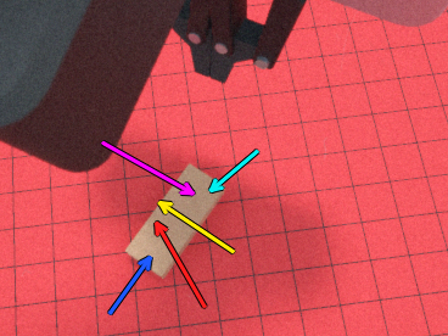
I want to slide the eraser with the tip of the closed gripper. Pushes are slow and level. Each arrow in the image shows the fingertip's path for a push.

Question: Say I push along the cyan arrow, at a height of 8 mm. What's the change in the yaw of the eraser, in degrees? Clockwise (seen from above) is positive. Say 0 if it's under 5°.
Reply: 0
